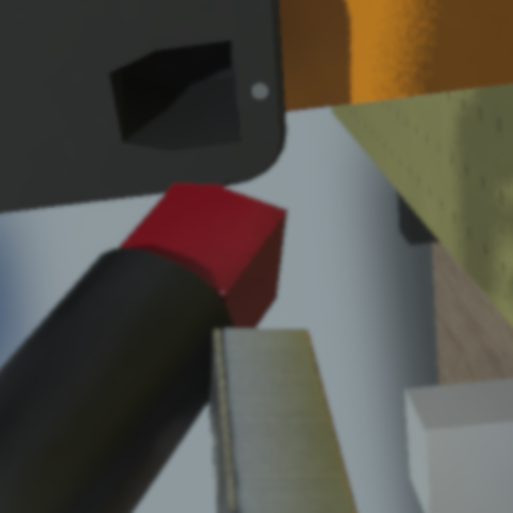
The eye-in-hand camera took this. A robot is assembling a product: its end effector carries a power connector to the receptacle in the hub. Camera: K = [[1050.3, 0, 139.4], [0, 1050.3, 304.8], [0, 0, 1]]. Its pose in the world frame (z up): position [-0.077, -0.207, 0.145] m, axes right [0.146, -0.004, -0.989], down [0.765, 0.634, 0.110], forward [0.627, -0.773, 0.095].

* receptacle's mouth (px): (176, 100)
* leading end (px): (227, 233)
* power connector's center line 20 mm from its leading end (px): (144, 339)
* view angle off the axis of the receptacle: 33°
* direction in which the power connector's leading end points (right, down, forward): [0.51, -0.62, 0.60]
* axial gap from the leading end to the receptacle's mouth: 13 mm
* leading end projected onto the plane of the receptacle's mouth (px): (220, 169)

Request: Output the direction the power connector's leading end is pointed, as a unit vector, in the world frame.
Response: [-0.03, -0.86, -0.51]

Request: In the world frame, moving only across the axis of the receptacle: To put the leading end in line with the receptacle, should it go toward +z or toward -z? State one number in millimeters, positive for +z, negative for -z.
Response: 4

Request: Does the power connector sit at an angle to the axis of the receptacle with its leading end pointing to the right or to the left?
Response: right

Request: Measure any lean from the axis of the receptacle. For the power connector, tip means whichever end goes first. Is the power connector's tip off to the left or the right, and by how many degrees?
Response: The right, 31°

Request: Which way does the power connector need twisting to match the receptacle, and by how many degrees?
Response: Counterclockwise, 9°

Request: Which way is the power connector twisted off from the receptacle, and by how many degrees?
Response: Clockwise, 9°

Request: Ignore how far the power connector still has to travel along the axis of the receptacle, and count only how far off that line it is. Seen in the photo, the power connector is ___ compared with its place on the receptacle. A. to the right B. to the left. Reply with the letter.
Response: A

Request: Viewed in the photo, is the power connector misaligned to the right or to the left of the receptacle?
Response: Right

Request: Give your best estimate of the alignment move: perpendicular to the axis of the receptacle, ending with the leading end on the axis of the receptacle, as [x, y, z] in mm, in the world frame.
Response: [-11.2, 0.9, 4.5]

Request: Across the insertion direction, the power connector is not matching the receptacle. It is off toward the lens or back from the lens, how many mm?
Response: Back from the lens, 11 mm.

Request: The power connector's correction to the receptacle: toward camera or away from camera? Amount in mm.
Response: Toward camera, 11 mm.

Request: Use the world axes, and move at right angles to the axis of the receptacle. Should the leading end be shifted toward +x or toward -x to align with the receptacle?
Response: -x
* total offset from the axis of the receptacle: 12 mm
